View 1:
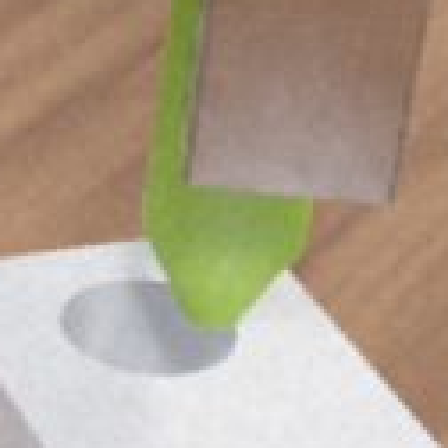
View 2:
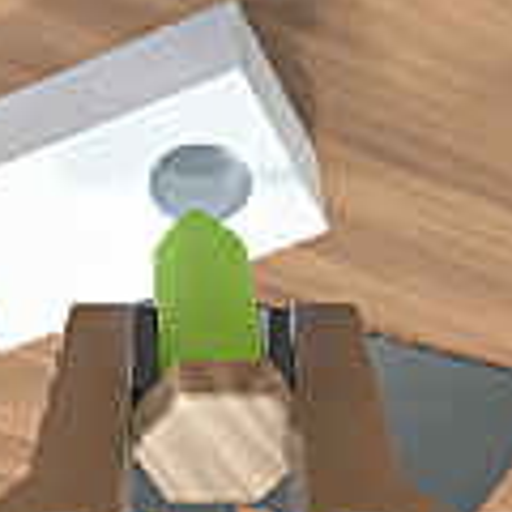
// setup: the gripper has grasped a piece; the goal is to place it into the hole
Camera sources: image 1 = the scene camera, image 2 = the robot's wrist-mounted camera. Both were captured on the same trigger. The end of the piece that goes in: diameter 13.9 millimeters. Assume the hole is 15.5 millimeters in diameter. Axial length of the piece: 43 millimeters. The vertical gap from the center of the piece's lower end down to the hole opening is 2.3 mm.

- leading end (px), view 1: [210, 315]
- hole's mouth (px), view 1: [148, 326]
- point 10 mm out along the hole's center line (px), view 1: [161, 229]
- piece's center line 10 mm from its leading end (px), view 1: [225, 212]
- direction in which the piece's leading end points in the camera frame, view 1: [-0.04, 0.88, 0.47]
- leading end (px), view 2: [195, 222]
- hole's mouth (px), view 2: [200, 185]
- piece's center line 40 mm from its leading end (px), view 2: [219, 433]
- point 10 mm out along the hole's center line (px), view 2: [201, 228]
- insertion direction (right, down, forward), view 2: [-0.02, -0.56, 0.83]
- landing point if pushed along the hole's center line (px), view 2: [195, 212]
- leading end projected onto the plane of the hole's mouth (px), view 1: [207, 338]
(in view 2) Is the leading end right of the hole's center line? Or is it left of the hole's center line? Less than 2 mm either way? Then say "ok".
ok
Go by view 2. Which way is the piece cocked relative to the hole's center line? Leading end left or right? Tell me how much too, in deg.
left, 4°
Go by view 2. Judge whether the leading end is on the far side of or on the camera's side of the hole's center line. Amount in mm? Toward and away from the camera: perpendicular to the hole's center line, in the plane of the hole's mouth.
far side, 5.1 mm
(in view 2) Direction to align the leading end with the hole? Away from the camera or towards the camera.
towards
